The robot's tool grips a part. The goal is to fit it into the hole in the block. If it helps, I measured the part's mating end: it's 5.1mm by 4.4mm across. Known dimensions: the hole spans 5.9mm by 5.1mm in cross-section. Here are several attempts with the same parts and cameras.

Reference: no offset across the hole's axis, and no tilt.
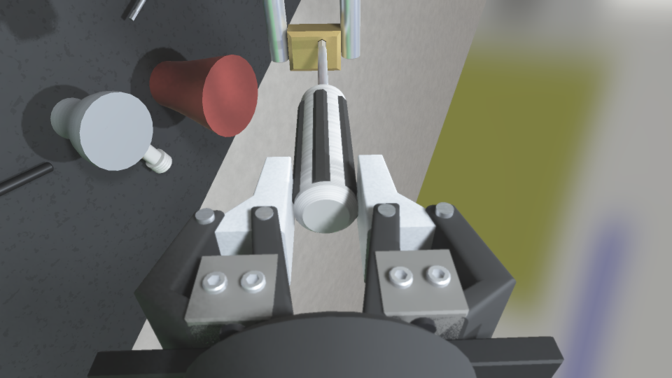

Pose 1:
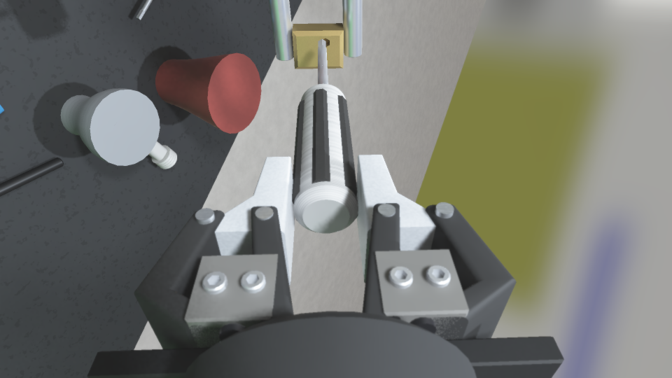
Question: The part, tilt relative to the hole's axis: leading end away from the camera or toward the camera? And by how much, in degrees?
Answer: 0°
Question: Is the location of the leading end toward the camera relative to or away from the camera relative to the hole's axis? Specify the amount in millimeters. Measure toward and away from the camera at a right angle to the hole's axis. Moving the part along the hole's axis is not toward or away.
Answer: toward, 4 mm
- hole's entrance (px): [325, 42]
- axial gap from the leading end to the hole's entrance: 11 mm

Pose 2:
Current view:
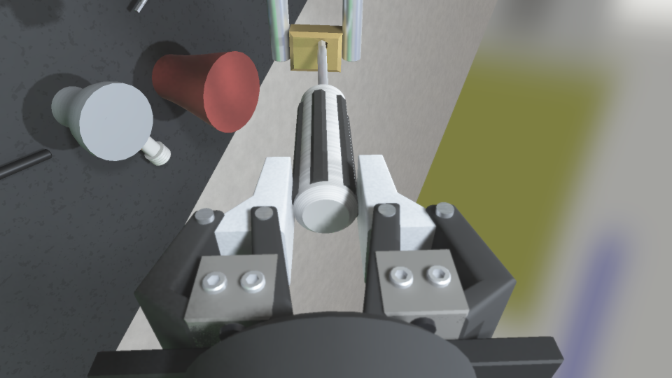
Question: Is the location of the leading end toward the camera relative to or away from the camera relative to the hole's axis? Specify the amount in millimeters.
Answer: toward, 1 mm
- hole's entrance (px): [323, 45]
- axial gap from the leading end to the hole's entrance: 2 mm
